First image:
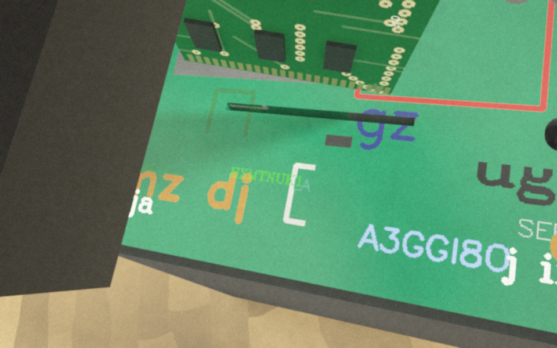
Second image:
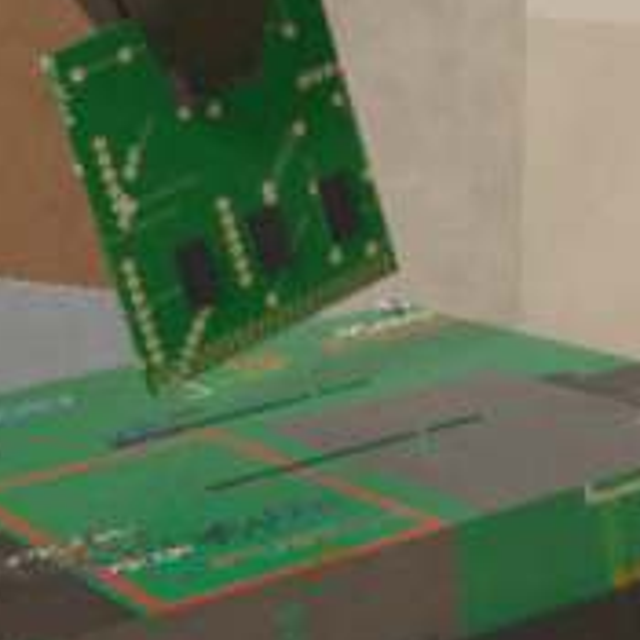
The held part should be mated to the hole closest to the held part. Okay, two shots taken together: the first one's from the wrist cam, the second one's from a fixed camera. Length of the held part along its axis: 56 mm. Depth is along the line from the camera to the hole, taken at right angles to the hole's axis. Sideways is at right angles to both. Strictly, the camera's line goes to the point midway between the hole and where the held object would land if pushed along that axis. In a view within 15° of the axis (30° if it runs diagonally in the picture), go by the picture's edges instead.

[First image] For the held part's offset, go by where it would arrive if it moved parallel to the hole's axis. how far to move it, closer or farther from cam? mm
closer, 6.3 mm

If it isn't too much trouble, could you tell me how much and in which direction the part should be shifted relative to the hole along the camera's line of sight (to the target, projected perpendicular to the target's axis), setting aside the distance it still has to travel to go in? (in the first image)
6.3 mm toward the camera

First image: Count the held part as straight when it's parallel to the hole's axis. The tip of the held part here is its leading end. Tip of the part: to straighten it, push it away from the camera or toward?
Toward

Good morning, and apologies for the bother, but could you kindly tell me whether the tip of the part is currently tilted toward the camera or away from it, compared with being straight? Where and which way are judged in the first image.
Away

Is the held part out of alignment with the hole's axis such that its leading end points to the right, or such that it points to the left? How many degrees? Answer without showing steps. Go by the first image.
Left, 11 degrees

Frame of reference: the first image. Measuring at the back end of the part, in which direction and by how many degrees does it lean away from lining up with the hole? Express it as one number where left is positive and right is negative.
-11°
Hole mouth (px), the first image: (314, 113)
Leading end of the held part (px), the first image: (286, 74)
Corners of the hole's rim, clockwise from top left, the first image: (227, 102), (415, 117), (414, 126), (225, 109)
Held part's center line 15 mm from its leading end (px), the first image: (284, 43)
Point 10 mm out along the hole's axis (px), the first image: (306, 97)
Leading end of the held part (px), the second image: (278, 331)
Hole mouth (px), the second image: (245, 412)
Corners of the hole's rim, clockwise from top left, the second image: (107, 444), (366, 380), (374, 382), (114, 447)
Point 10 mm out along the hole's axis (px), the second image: (240, 352)
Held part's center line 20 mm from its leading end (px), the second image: (243, 217)
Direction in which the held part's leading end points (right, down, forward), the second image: [0.30, 0.93, 0.23]
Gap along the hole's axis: 13.1 mm
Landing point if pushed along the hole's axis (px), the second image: (285, 411)
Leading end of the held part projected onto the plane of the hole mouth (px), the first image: (299, 97)
